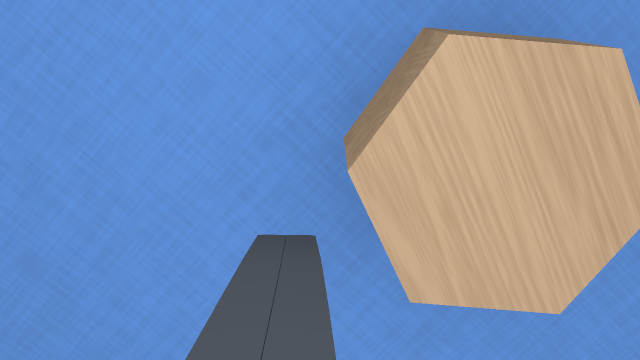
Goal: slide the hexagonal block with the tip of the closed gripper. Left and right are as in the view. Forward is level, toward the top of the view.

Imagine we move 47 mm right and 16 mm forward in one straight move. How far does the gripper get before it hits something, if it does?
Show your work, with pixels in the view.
Path of the gripper's tip: [287, 242] to [477, 183]
Height above the table: 19 mm to 19 mm
After 15 mm, a finger hits the hexagonal block at [379, 236].
Answer: About 15 mm

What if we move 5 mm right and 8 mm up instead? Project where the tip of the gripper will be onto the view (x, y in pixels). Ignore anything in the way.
[305, 256]
